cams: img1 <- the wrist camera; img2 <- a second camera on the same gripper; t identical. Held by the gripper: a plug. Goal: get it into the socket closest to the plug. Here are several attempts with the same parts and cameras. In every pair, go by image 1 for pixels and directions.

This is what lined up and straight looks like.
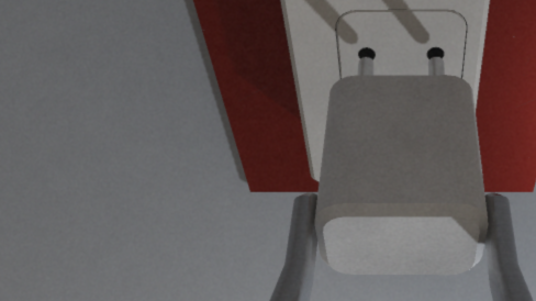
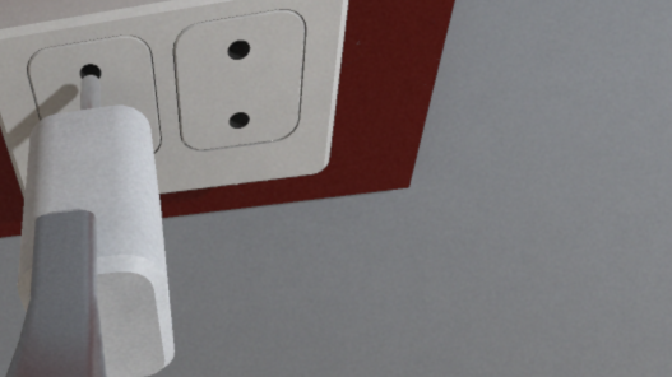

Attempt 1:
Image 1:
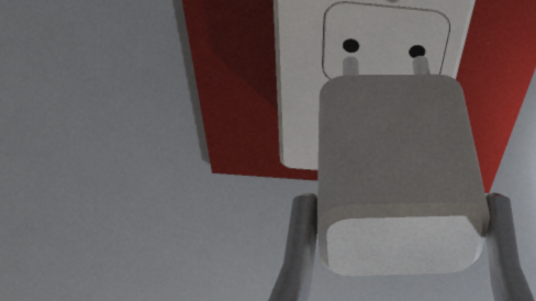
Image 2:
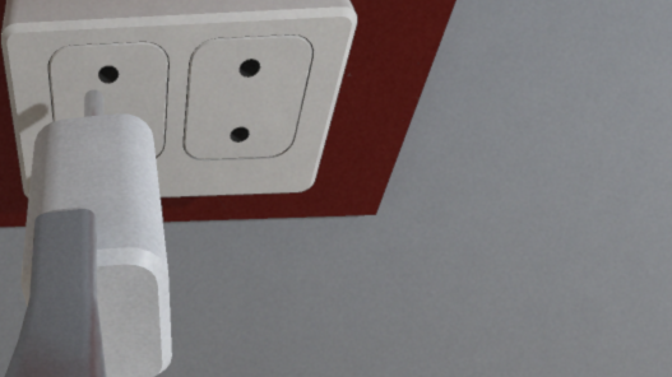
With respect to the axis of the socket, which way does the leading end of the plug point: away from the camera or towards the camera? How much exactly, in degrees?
0°
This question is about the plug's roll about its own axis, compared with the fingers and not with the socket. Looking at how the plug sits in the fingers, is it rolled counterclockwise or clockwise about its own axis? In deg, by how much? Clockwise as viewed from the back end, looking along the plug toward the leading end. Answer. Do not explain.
3° clockwise
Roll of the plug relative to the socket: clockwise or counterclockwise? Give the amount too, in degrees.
4° counterclockwise
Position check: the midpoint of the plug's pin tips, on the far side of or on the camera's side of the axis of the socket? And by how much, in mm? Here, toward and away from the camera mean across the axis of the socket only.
2.8 mm to the camera's side
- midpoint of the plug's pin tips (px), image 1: [385, 61]
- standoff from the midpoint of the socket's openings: 9.4 mm
